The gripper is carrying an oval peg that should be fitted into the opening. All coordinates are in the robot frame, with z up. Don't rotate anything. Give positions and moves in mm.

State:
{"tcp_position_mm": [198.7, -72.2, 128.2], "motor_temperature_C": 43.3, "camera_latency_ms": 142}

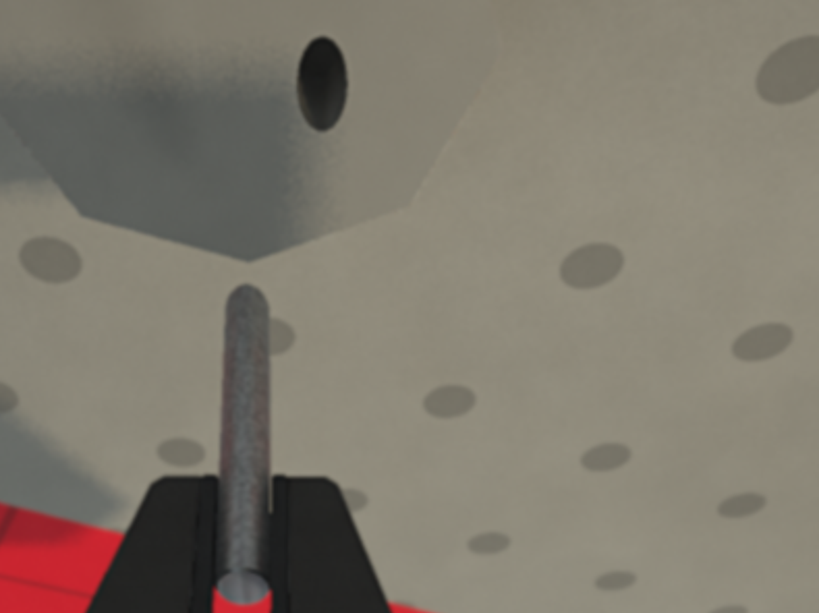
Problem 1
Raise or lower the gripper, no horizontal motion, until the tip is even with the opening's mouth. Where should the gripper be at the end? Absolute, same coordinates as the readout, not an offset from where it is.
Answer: [198.7, -72.2, 119.0]
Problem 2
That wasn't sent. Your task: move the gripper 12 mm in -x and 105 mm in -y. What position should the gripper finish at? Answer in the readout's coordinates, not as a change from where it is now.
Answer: [186.7, -177.2, 128.2]
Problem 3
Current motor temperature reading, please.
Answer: 43.3 C
